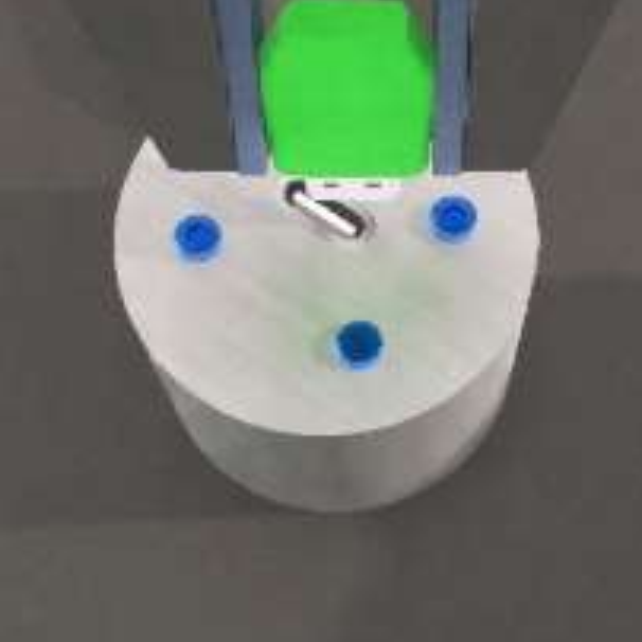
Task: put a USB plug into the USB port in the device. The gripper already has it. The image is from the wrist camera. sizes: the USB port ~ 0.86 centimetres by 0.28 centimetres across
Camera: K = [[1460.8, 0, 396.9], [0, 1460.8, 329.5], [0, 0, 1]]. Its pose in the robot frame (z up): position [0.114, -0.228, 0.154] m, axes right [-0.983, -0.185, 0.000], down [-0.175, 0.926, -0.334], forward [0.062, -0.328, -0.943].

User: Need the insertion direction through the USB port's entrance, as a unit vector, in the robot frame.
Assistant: [0.00, 0.00, -1.00]
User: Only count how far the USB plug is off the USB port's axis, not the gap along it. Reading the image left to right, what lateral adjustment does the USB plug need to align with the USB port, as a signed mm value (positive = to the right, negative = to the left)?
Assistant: -2.8 mm
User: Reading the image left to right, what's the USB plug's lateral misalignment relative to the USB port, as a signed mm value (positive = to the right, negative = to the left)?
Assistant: +2.8 mm
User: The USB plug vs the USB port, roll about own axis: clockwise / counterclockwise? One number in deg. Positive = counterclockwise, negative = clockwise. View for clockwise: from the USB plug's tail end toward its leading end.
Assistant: +35
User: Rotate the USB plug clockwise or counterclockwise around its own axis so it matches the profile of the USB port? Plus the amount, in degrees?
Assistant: 35° clockwise
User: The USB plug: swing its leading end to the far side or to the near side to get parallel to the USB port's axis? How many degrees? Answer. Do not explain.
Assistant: 1° to the far side
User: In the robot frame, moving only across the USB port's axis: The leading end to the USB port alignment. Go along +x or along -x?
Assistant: +x
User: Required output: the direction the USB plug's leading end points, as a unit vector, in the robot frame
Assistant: [0.01, 0.02, -1.00]
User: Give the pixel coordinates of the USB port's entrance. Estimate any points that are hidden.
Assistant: (324,209)
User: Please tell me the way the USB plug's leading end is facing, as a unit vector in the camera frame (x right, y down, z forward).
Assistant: [-0.01, 0.35, 0.94]
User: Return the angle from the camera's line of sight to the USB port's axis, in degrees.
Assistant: 24
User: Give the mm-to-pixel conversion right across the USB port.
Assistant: 10.8
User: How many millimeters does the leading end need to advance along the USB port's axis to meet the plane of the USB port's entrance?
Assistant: 4.3 mm
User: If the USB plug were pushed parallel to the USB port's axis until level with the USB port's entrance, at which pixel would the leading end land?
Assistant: (354,208)
